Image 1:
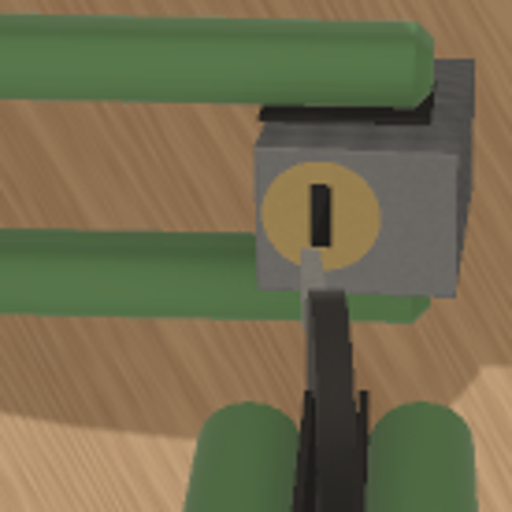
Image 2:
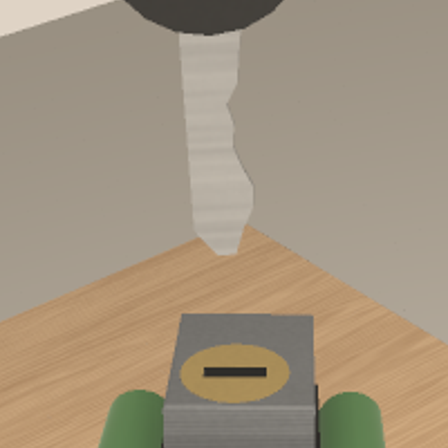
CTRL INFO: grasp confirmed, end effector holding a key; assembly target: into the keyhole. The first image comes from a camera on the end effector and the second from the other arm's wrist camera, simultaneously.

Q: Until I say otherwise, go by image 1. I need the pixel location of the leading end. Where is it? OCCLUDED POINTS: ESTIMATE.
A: [309, 269]
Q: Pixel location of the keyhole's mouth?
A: [321, 216]
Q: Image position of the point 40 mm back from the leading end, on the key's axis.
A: [332, 450]
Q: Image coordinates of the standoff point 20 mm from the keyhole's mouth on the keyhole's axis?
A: [293, 298]
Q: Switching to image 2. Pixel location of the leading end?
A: [227, 252]
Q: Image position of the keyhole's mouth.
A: [235, 372]
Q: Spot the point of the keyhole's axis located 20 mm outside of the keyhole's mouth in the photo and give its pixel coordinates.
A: [234, 218]
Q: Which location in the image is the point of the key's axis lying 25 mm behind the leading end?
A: [211, 32]
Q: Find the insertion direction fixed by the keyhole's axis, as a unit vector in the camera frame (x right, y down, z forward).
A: [-0.03, 0.93, 0.38]
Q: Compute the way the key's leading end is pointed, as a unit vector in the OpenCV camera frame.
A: [0.05, 0.98, 0.20]
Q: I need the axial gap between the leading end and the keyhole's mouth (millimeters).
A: 15 mm
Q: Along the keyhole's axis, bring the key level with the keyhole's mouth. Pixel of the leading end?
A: [228, 368]
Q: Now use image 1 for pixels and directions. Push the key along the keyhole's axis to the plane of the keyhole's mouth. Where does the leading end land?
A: [329, 209]
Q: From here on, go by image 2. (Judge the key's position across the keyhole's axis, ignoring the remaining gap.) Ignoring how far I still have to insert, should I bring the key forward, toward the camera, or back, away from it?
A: I should bring it forward.
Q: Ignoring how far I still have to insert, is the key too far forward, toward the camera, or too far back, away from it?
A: It's too far back.
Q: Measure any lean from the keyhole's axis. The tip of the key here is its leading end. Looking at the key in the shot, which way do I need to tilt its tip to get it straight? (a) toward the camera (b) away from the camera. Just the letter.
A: b
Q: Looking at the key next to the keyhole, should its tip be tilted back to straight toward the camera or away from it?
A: Its tip should be tilted back away from the camera.
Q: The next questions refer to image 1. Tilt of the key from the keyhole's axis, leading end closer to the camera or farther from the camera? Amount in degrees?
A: farther, 7°
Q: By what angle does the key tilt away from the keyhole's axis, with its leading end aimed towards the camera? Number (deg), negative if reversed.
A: -7
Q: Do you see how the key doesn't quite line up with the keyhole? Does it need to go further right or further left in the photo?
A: It needs to go further left.
